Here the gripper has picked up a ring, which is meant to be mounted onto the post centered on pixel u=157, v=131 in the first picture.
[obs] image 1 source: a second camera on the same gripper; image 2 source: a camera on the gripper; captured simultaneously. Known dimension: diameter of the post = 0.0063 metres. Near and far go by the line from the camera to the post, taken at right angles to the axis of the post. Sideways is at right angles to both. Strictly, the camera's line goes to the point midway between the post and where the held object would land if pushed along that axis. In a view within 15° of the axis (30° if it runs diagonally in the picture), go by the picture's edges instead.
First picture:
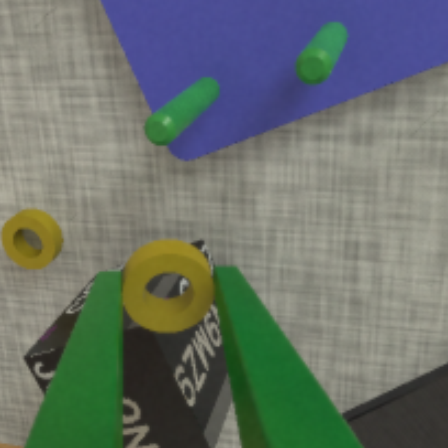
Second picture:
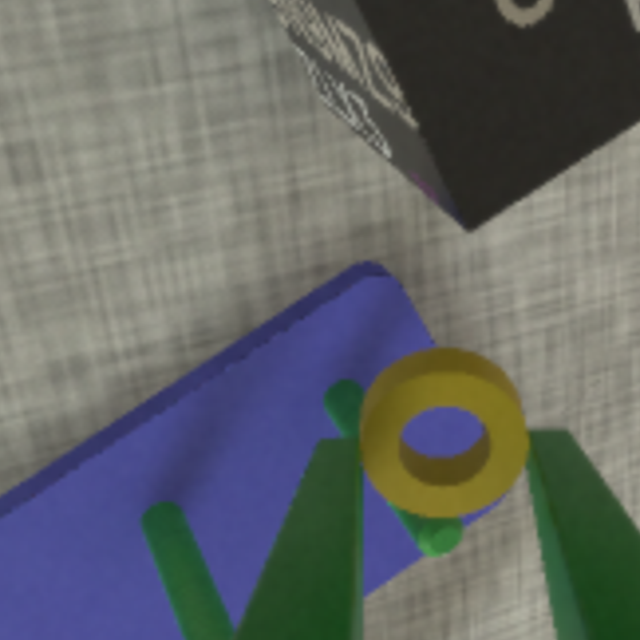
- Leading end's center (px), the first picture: (167, 277)
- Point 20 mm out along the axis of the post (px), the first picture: (119, 164)
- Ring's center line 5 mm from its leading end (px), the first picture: (168, 291)
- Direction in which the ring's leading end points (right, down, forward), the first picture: [-0.08, -0.47, 0.88]
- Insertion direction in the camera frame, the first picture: [0.28, -0.41, 0.87]
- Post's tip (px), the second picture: (445, 541)
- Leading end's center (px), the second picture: (441, 418)
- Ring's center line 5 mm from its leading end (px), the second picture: (444, 443)
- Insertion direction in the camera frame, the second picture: [-0.42, -0.47, 0.77]
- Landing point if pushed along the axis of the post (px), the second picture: (403, 372)
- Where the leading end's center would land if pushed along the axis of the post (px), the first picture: (182, 254)
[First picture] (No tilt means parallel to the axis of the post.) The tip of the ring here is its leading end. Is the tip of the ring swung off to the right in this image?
No.
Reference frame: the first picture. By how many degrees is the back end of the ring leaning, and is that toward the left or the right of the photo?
20.7°, toward the right.
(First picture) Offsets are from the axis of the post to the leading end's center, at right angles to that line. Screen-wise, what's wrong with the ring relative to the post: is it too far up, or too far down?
It's too far down on the screen.
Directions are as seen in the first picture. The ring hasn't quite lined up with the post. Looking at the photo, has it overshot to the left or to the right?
It has overshot to the right.
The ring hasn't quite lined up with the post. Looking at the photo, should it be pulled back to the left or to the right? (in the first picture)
It should be pulled back to the left.
